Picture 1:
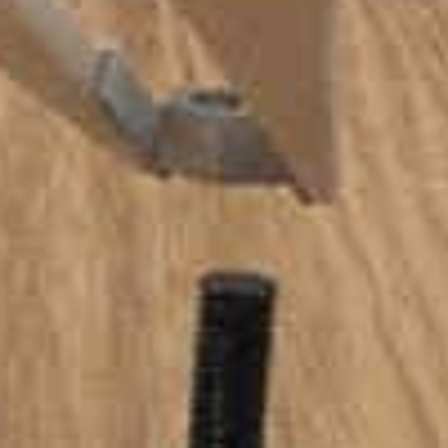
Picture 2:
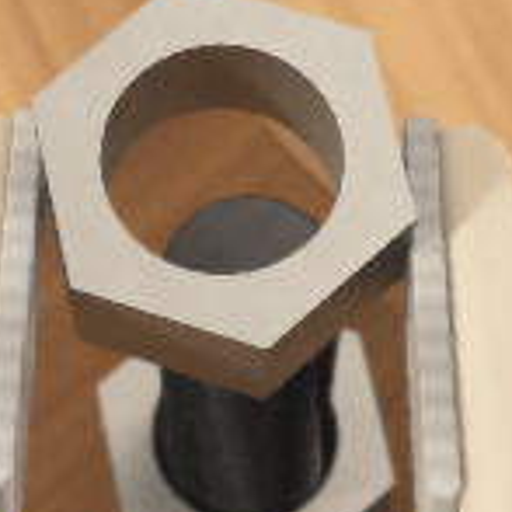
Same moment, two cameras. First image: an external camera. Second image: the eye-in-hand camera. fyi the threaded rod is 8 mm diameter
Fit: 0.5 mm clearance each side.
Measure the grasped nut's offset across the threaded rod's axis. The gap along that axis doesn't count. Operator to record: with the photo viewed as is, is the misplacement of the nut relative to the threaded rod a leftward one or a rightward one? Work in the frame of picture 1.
Leftward
